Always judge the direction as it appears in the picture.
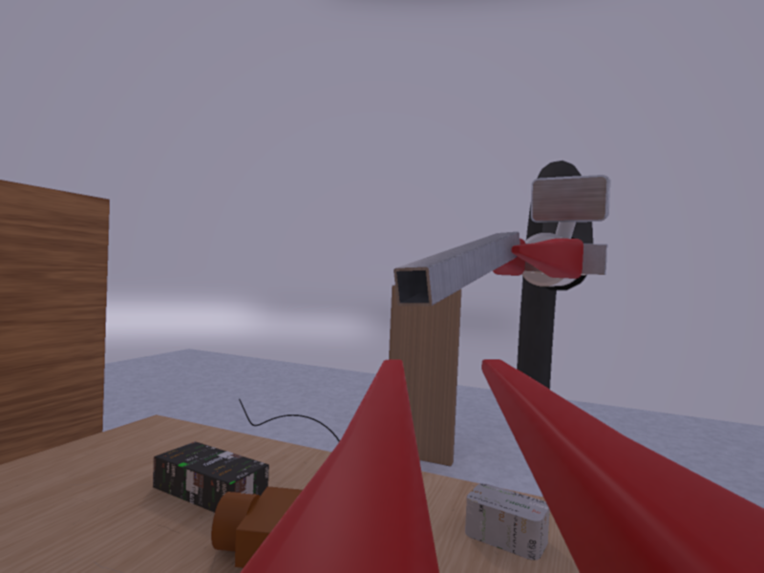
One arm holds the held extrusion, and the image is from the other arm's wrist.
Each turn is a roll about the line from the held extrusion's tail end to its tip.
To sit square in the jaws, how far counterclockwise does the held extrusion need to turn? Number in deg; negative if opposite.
-4

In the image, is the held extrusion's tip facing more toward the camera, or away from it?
toward
